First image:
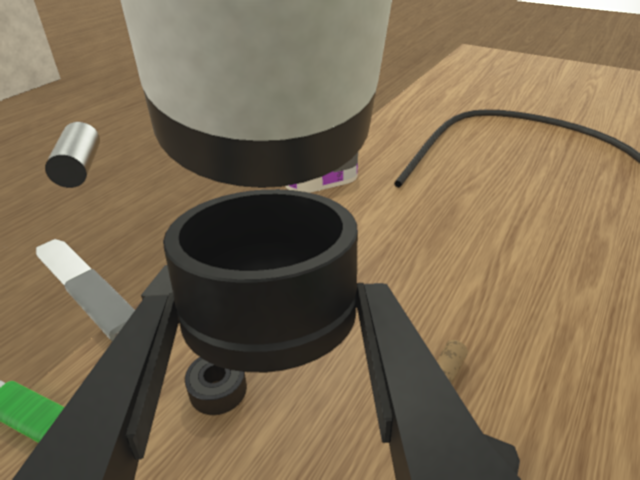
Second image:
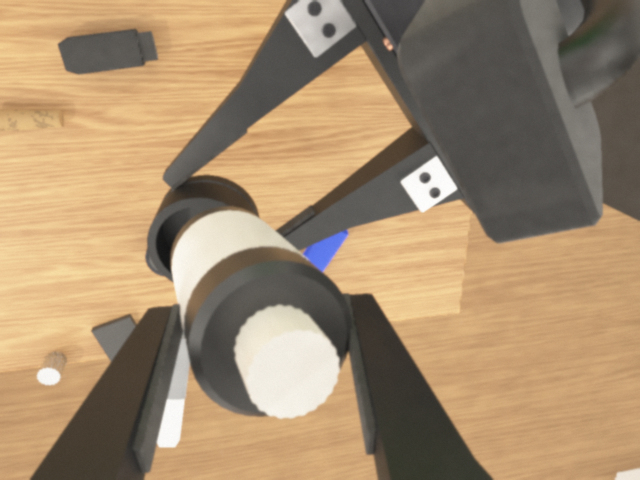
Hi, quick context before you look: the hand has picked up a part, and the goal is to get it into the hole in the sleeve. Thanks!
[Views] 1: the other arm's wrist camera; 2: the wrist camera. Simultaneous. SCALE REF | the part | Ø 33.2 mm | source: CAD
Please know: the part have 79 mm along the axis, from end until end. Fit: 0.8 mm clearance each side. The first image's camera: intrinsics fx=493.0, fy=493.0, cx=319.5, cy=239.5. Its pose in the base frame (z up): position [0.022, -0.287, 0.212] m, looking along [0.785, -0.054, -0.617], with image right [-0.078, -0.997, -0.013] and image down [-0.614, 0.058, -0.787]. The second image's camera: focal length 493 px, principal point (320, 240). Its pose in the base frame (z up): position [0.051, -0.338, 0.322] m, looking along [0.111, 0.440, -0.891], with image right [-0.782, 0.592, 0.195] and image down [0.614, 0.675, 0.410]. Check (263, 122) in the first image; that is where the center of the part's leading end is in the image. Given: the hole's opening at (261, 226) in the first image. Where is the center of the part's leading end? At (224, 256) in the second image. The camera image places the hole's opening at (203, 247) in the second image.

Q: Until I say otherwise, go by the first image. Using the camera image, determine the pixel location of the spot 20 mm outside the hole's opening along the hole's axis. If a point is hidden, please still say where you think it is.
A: (253, 135)
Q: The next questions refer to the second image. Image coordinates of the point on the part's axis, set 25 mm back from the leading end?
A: (238, 280)
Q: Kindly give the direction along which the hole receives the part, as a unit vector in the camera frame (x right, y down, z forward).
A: [-0.07, -0.50, 0.86]
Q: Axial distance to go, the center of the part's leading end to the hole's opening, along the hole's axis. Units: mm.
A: 27 mm
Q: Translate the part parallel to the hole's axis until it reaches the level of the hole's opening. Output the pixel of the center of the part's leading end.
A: (231, 217)
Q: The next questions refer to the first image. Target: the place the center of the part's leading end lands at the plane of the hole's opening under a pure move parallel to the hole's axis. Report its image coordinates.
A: (275, 268)
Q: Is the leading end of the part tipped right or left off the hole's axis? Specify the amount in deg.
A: left, 2°
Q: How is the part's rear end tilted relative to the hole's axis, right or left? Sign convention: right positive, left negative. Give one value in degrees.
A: +2
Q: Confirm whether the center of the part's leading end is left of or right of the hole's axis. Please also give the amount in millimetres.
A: right, 2 mm
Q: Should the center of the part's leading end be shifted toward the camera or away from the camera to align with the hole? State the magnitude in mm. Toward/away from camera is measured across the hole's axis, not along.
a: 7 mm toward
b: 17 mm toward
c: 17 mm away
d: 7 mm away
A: c
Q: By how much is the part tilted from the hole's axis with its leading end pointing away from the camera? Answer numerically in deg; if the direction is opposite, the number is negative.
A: +22
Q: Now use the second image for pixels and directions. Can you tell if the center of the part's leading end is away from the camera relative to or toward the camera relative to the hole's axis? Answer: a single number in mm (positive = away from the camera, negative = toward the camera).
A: -15
